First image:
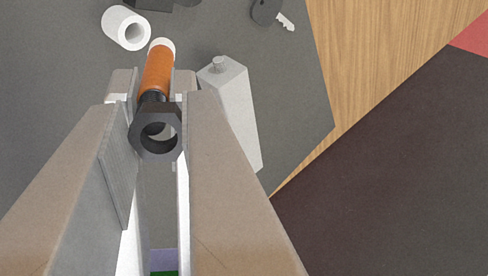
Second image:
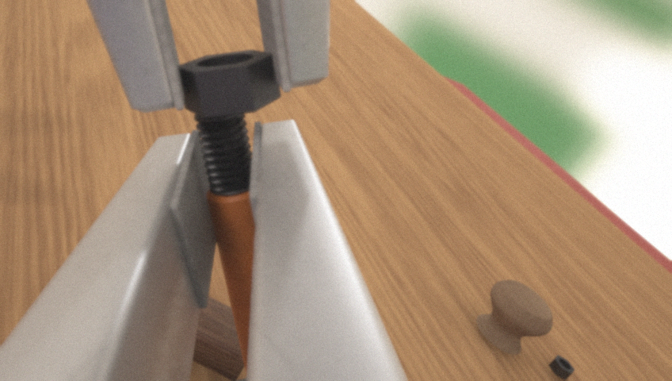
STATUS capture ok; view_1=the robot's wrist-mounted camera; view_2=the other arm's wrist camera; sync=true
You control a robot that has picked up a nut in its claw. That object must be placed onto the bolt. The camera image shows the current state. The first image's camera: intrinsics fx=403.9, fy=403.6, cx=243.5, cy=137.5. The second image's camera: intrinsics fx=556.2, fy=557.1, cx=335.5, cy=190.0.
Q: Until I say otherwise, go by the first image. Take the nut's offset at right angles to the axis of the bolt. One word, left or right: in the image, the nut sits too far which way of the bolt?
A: right
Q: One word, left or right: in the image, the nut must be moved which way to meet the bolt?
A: left
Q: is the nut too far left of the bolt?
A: no
